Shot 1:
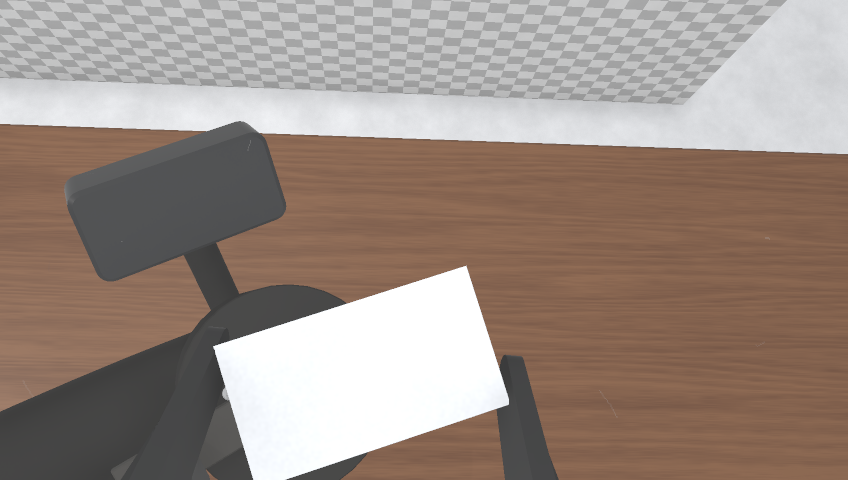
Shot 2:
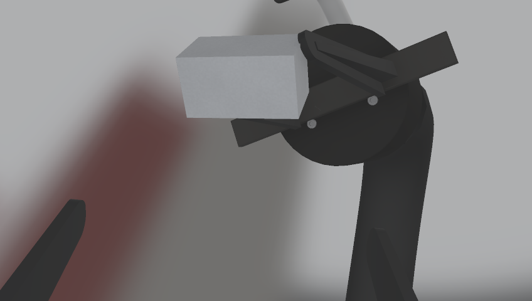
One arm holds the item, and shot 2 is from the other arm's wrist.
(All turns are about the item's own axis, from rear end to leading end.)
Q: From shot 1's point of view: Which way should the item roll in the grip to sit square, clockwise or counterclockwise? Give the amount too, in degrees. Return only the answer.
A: Clockwise, 23 degrees
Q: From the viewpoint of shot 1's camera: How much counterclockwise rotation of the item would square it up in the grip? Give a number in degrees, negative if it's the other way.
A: -23
